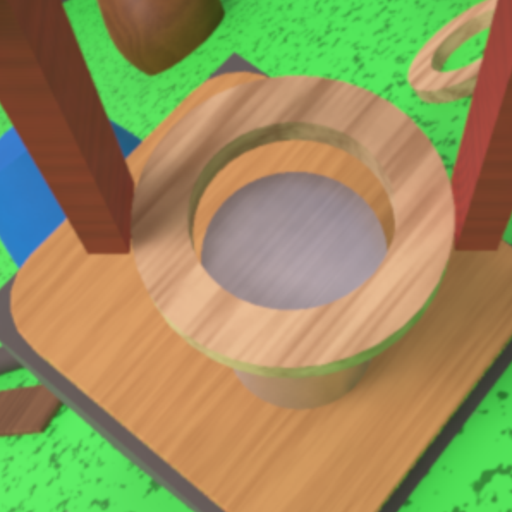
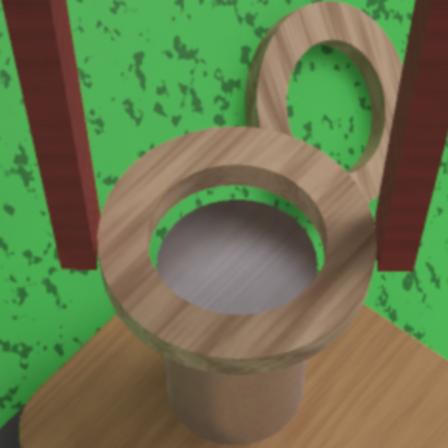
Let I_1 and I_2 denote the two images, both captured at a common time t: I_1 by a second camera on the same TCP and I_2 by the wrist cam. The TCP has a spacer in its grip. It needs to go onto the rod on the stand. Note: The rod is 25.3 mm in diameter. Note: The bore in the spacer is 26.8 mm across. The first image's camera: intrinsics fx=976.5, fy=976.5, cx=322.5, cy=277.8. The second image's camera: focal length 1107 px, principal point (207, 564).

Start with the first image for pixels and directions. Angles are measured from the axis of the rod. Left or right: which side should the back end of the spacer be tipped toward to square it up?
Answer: Right
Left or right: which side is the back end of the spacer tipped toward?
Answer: Left
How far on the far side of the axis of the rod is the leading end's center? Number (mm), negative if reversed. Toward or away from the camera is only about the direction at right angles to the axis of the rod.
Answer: 2.0
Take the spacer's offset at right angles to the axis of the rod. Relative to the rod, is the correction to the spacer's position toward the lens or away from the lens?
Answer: Toward the lens
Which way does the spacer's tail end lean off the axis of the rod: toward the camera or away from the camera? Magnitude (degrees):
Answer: Away, 1.3°
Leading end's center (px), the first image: (294, 228)
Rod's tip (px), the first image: (294, 254)
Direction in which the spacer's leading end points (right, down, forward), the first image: [0.03, 0.38, 0.92]
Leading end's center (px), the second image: (236, 257)
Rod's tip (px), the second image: (236, 264)
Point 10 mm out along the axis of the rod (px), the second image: (237, 221)
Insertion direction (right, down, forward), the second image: [0.02, 0.37, 0.93]
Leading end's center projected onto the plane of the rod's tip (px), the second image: (236, 274)
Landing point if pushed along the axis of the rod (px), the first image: (295, 241)
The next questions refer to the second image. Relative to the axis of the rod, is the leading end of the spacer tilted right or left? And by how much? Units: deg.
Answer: Left, 1.7°
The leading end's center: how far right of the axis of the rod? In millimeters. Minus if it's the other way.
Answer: -0.1
